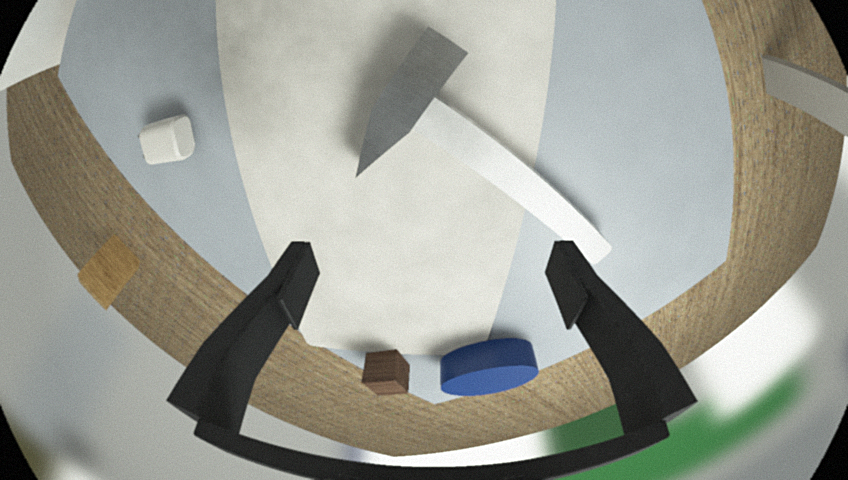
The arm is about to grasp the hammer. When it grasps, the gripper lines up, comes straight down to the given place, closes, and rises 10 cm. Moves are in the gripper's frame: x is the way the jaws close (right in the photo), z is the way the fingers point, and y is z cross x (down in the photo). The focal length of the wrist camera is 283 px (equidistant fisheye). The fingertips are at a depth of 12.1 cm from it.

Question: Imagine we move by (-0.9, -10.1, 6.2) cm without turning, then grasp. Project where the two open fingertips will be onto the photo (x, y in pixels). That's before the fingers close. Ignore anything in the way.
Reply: (311, 30) and (516, 22)

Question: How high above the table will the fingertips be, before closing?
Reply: 1.4 cm

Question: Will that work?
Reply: No

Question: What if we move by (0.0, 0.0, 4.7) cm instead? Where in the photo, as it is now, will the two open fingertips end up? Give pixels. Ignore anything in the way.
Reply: (341, 206) and (522, 205)

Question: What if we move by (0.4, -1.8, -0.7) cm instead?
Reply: (309, 233) and (574, 232)
